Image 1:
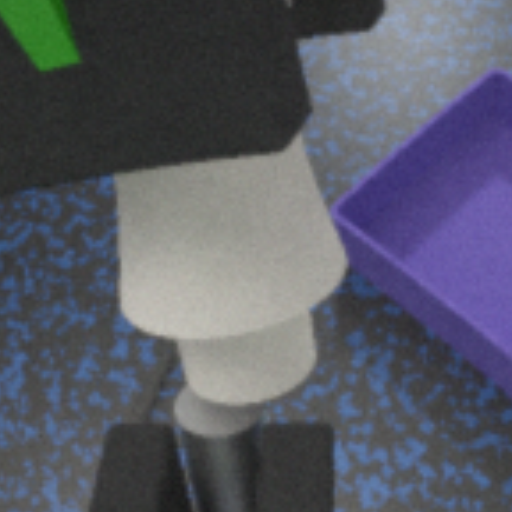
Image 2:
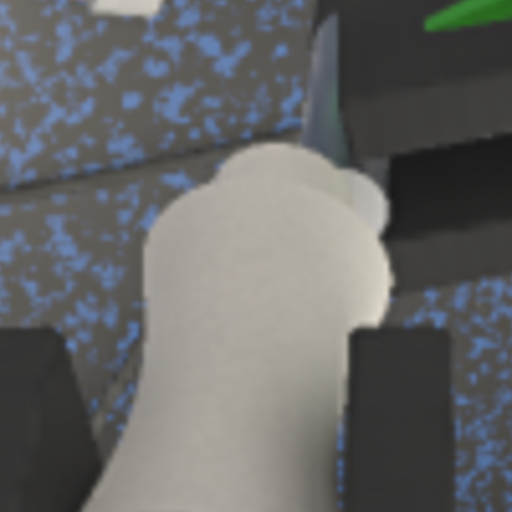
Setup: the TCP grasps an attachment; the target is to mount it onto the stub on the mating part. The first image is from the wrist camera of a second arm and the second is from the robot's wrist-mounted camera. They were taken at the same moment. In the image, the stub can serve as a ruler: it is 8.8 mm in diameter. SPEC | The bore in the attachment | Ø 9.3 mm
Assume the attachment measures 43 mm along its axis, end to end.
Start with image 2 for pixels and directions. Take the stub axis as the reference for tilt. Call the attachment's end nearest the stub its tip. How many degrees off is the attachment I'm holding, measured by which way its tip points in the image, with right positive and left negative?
2°
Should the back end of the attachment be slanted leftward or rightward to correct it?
It should be slanted rightward.
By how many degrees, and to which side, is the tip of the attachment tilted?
2° to the right
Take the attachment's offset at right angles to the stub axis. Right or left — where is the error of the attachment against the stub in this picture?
Left
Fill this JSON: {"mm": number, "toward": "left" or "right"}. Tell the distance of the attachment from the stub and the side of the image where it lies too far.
{"mm": 5.2, "toward": "left"}
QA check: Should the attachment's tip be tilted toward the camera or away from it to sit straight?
The tip should be tilted 7° away from the camera.
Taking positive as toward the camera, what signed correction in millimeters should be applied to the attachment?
-1.0 mm
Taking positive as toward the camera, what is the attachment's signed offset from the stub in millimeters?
+1.0 mm
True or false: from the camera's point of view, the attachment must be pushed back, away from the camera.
True
